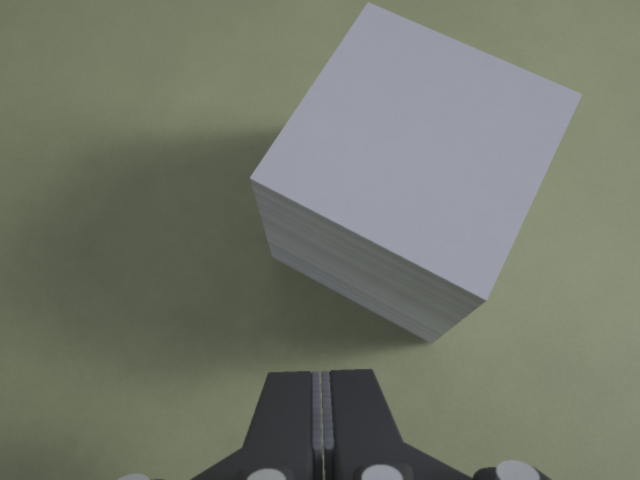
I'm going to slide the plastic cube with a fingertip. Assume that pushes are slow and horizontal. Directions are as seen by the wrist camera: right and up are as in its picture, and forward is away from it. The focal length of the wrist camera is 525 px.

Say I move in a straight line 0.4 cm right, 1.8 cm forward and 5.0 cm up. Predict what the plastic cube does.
It slides, and turns clockwise by about 30° (seen from above).

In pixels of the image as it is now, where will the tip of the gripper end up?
(341, 150)

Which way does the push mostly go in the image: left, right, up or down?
up

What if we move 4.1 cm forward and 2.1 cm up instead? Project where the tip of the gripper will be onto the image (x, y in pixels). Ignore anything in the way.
(321, 284)
